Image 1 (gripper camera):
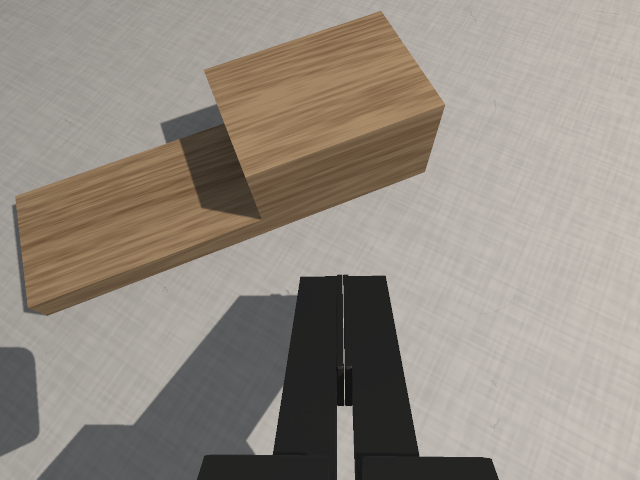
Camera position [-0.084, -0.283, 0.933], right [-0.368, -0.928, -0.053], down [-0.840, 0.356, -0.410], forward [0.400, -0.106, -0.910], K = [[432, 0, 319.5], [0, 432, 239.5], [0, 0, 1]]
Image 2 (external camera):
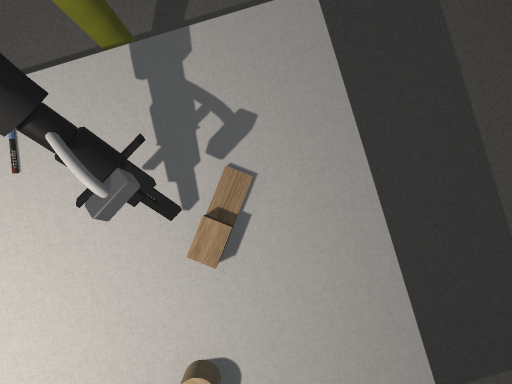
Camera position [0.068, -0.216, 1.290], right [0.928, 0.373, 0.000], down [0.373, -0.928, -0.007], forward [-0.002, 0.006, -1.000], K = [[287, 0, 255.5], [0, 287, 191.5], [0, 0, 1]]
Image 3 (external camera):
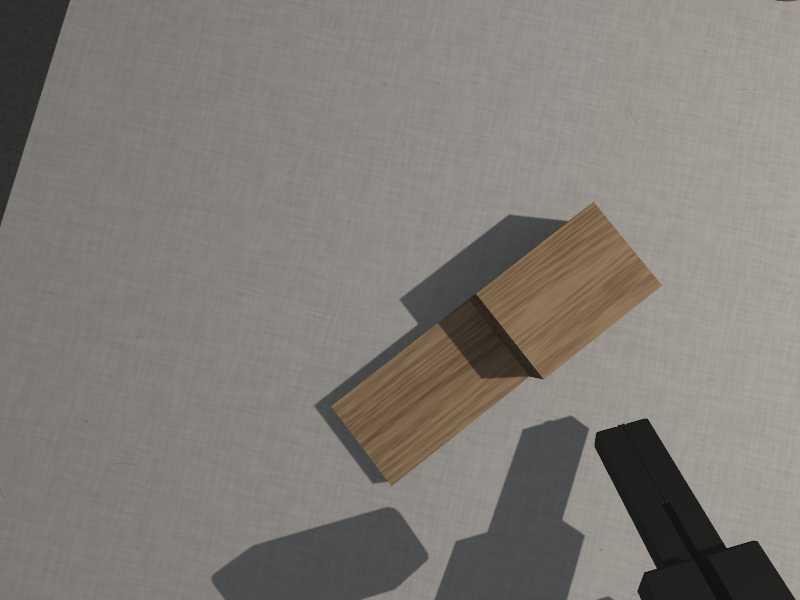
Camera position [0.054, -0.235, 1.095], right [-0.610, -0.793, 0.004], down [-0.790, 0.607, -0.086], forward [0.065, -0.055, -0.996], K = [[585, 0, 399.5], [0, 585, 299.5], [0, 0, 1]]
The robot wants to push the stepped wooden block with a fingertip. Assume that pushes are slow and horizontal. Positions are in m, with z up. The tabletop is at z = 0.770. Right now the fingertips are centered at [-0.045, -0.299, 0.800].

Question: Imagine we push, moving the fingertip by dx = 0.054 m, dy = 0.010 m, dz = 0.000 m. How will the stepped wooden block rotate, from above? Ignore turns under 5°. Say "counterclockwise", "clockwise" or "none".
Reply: clockwise

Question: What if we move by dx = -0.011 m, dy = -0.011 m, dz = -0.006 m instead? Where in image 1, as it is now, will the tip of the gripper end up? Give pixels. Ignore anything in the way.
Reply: [387, 313]

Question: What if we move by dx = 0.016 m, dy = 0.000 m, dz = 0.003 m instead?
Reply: [324, 244]
